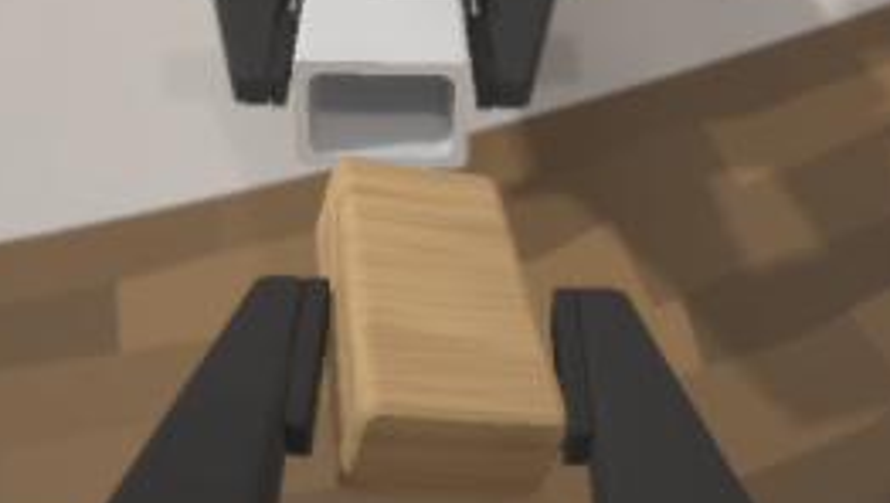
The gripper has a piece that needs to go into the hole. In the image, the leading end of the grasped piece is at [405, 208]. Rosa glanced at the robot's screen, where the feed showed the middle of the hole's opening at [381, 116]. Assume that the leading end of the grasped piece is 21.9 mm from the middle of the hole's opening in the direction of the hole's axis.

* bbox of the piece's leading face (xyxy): [319, 156, 493, 254]
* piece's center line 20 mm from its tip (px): [428, 327]
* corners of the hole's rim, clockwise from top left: [306, 72], [456, 75], [453, 157], [310, 155]
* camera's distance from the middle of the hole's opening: 14.3 cm
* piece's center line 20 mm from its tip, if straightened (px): [409, 328]
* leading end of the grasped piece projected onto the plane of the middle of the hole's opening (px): [403, 106]
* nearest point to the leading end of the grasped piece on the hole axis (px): [380, 219]
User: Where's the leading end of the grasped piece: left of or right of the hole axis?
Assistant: right
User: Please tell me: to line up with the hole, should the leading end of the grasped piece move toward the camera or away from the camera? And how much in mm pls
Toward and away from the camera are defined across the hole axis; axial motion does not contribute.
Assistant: 1.7 mm away
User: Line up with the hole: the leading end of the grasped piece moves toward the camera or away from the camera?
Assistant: away
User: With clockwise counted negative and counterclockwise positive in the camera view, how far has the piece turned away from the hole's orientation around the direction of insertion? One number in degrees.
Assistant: -14°
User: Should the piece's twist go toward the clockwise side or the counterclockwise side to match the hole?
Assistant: counterclockwise
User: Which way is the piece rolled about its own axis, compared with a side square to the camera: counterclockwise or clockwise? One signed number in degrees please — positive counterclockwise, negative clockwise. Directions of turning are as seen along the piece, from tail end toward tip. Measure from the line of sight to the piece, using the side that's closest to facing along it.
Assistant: -22
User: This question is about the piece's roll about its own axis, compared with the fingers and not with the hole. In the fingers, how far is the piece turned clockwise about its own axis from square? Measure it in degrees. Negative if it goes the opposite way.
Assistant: +14
